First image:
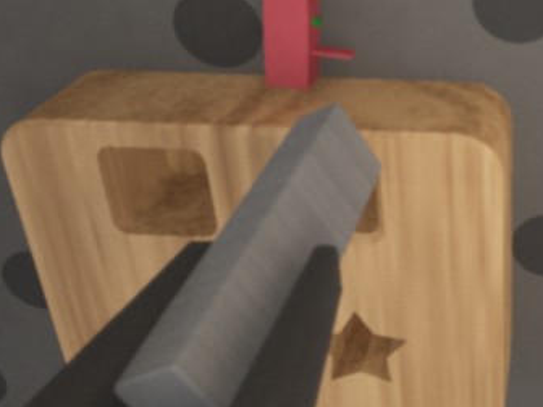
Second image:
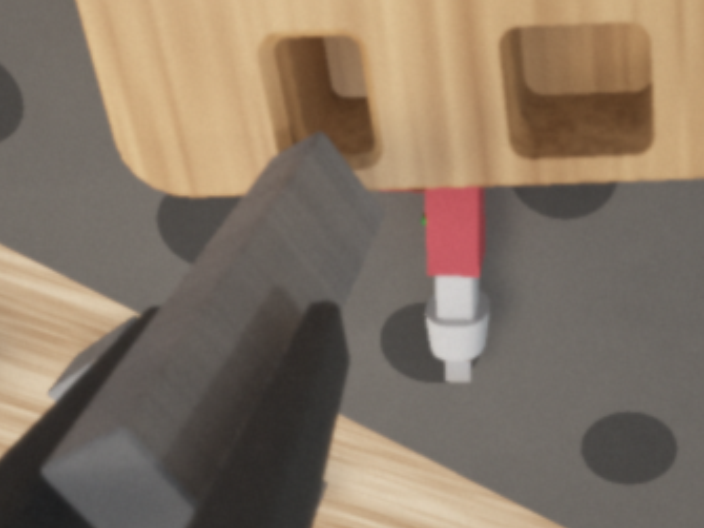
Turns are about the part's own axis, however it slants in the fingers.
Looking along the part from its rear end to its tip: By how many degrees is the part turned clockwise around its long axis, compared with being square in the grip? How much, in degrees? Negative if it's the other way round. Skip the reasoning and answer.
-27
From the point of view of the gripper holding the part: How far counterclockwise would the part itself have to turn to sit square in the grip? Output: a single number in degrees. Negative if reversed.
-27
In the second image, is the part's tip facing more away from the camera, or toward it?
away
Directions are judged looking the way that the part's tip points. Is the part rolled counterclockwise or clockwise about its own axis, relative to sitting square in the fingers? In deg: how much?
counterclockwise, 27°
